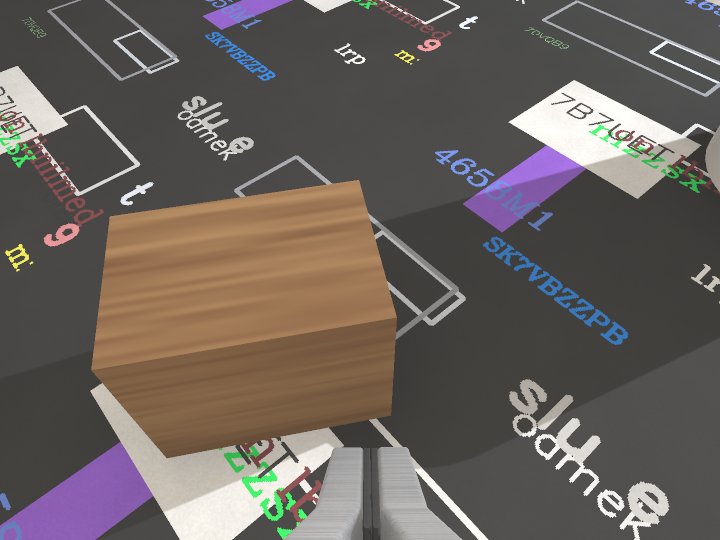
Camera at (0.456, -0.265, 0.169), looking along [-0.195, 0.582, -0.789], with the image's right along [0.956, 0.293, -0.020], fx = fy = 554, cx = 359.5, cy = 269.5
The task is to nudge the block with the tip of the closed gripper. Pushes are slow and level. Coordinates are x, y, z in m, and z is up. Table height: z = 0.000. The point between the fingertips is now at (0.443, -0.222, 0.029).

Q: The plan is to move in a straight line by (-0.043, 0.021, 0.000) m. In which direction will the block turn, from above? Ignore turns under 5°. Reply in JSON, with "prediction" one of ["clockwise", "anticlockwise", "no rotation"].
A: {"prediction": "clockwise"}

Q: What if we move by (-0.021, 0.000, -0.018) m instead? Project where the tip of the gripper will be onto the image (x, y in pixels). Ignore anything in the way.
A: (301, 473)
